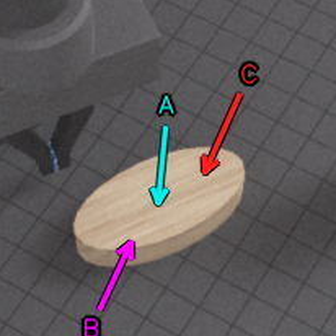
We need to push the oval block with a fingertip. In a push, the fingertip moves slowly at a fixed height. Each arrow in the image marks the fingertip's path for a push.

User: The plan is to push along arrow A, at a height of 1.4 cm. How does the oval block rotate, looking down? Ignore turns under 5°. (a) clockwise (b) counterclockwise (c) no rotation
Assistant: c

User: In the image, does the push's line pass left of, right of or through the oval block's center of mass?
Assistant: Through it
